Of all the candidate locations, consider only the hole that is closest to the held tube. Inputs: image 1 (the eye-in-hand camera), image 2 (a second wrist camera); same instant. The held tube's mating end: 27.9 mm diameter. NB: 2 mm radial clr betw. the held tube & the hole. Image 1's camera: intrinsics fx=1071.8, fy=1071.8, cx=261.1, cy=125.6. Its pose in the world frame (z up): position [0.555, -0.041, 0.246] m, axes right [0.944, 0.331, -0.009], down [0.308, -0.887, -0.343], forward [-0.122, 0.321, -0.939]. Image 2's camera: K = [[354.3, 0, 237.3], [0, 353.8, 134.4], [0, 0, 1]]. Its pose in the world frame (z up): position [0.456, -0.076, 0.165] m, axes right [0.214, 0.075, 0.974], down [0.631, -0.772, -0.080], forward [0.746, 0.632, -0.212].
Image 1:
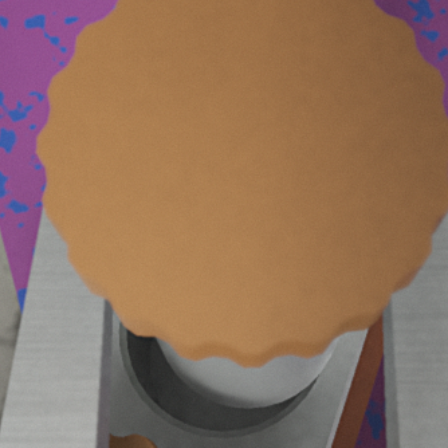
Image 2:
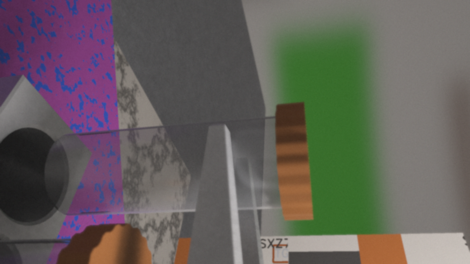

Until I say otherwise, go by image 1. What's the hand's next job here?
Shift the held tube 4.2 mm left. Then push it straight in.

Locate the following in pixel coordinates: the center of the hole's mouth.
[223, 329]

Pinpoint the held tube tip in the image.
[247, 315]

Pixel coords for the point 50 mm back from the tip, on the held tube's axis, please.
[247, 231]

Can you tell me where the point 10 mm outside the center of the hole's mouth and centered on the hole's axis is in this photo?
[220, 318]

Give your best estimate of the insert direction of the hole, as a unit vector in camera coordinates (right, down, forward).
[0.01, 0.34, 0.94]

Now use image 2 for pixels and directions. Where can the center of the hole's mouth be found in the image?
[34, 173]

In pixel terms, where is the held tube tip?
[71, 174]

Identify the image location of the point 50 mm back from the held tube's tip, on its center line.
[212, 165]

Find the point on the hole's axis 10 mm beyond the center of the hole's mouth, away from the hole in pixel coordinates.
[60, 172]

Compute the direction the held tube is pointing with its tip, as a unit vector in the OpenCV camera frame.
[-0.98, 0.08, 0.19]

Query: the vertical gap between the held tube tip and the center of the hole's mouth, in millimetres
10.9 mm

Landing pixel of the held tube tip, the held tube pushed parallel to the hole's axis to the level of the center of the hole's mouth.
[44, 175]

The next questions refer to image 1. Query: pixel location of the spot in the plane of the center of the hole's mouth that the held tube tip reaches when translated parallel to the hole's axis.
[249, 327]

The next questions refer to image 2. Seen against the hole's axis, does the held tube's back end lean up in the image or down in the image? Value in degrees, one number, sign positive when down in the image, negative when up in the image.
0

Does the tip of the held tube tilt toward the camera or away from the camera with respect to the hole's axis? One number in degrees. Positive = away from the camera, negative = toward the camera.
-1
